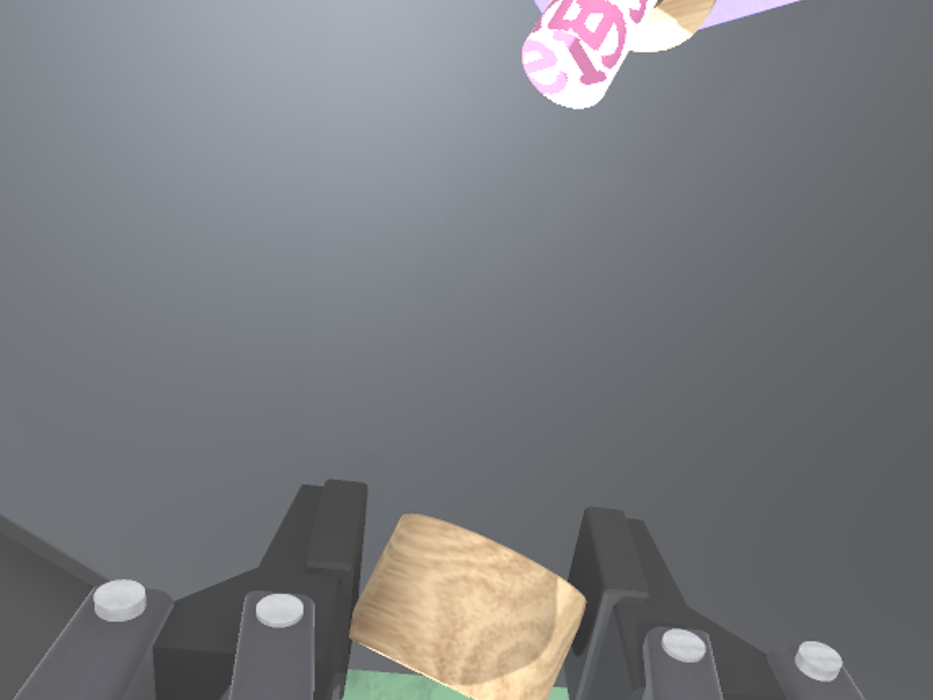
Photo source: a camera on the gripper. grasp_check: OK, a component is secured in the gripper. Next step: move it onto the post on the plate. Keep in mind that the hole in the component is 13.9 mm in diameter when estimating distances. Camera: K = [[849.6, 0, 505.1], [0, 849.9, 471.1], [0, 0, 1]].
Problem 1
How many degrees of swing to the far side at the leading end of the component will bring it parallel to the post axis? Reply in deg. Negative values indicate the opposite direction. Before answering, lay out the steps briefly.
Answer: If it were straight, the component would be seen about 79° from end-on
It's seen about 81° from end-on
Its back end leans 81 - 79 = 2° to the far side, so its leading end points to the near side
Answer: 2
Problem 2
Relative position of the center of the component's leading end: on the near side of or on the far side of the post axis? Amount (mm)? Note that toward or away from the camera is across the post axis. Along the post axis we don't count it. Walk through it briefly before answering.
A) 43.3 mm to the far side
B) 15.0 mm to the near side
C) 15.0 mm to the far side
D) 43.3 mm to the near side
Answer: Leading end at (494, 561), post at (563, 70)
Gap along the axis ≈ 59.5 mm
Pushed straight on, it lands at (669, 215)
Its miss has a component of 71.7 px to the far side
Scale that way ≈ 4.77 px/mm
Offset = 71.7 / 4.77 = 15.0 mm
Answer: C
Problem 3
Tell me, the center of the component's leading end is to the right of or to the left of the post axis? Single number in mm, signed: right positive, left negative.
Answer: 22.8
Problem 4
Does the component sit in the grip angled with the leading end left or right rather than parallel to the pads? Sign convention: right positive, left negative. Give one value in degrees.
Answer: 21
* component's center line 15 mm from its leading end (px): (443, 667)
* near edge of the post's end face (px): (576, 37)
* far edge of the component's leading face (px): (479, 569)
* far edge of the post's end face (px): (552, 100)
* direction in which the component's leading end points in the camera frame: [0.42, -0.87, 0.26]
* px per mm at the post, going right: 7.6
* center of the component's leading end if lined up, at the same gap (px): (340, 447)
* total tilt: 3°
